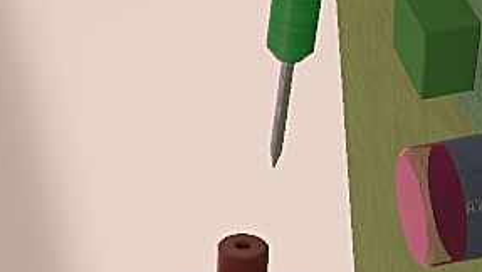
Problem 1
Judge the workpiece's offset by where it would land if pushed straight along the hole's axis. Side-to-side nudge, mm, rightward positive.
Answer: -5 mm
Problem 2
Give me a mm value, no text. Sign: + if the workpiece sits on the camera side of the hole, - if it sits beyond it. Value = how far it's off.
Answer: -4
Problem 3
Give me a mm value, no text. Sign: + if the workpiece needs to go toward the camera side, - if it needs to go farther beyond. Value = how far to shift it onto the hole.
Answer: 4
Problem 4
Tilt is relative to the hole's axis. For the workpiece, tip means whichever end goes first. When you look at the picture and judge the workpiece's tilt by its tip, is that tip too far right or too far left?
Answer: The tip is too far left.
